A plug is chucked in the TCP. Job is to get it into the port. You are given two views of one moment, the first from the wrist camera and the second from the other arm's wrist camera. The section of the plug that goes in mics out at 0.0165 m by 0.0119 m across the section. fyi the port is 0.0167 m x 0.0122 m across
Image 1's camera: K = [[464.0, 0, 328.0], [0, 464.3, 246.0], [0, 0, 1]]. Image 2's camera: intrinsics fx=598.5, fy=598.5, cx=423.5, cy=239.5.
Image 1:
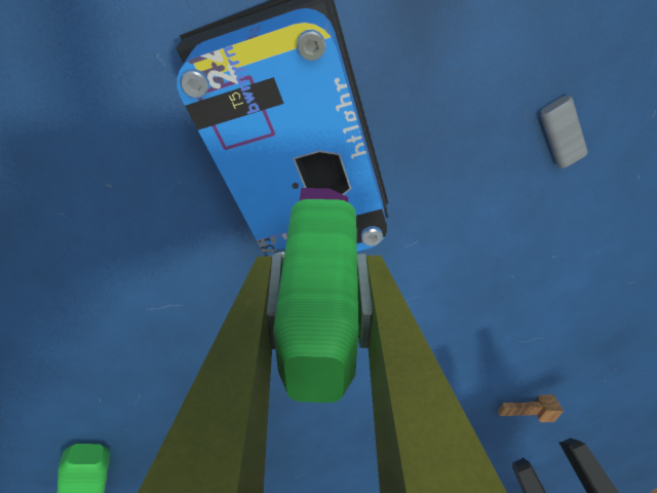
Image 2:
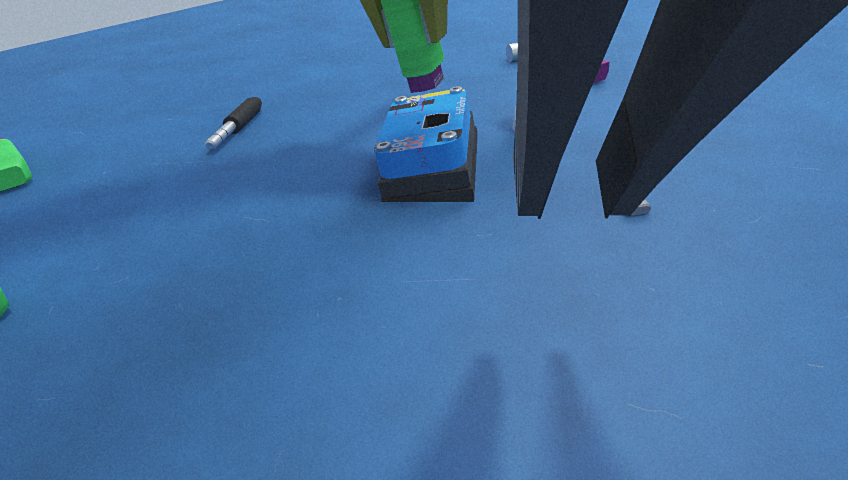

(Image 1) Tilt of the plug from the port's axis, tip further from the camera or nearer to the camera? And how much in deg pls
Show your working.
If it were straight, the plug would be seen about 36° from end-on
It's seen about 38° from end-on
Its back end leans 38 - 36 = 2° further from the camera, so its tip points nearer to the camera
Answer: 2° nearer
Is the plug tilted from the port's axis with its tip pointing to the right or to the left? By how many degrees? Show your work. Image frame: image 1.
Tip at (324, 213)
30 mm back along its center line: (319, 300)
If it were straight, that would be at (326, 297)
The difference has a component of 6.7 px to the left
At about 4.68 px/mm, that's 6.7 / 4.68 = 1.4 mm
Its back end leans asin(1.4 / 30) = 3° that way, so its tip points to the right
Answer: 3° right
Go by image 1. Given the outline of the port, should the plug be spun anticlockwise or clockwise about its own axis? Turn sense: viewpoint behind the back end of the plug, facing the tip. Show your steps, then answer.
Across its tip, its midline runs from (302, 213) to (347, 214)
Matched to the port, that would run from (303, 218) to (346, 209)
So it's rolled about 17° clockwise
Answer: anticlockwise
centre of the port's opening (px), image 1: (324, 177)
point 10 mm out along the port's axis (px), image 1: (324, 196)
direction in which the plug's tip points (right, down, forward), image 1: [0.03, -0.67, 0.75]
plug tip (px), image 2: (428, 84)
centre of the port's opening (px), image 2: (436, 120)
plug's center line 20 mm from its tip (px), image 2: (417, 43)
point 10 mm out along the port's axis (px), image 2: (432, 100)
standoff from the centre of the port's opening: 17.9 mm
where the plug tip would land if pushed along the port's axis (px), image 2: (436, 120)
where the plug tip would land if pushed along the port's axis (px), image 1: (324, 177)
